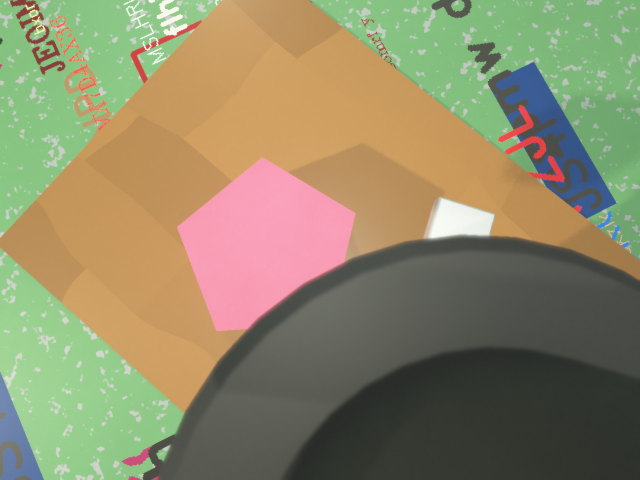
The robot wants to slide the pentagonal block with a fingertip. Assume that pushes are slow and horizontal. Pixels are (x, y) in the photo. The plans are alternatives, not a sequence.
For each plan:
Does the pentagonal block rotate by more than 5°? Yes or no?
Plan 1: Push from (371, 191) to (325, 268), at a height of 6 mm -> Yes
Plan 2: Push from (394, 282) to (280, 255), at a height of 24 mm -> No
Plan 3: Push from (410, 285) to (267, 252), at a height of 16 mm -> No
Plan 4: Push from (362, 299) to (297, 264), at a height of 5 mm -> No
